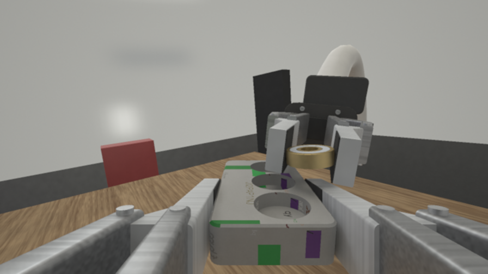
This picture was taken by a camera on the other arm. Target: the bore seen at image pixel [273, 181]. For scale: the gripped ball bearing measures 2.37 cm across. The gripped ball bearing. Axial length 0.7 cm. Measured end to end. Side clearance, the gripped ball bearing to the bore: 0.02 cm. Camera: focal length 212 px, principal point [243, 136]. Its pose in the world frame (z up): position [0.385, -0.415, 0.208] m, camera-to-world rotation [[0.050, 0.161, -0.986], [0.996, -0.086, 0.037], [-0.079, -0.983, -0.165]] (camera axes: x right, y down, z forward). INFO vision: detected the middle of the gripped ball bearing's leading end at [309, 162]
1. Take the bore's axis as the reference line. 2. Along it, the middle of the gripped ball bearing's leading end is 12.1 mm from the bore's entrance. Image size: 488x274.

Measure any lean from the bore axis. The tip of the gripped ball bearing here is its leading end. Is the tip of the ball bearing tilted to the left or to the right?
The tip is tilted to the right.
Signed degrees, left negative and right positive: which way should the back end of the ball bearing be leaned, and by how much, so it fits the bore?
+5°
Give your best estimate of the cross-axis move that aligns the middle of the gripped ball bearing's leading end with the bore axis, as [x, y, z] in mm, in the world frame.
[-5.8, -17.7, 1.4]
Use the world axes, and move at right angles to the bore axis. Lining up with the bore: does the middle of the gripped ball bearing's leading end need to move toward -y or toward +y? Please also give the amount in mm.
17.7 mm -y
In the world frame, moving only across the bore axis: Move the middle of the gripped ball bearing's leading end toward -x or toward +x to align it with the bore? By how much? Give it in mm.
5.8 mm -x
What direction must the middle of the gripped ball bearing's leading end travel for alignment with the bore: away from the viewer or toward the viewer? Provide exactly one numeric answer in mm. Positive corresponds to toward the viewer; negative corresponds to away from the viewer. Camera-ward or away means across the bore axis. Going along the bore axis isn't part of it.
-0.7
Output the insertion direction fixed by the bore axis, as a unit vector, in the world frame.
[0.00, -0.08, -1.00]
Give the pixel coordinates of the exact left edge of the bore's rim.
[251, 179]
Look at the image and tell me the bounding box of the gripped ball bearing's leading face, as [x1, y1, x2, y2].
[286, 156, 334, 169]
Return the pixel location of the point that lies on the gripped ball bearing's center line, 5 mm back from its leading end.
[309, 153]
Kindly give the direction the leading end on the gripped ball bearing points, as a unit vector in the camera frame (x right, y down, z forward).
[0.08, 0.99, 0.14]
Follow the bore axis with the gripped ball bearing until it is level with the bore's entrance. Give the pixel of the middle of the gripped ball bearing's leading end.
[308, 184]
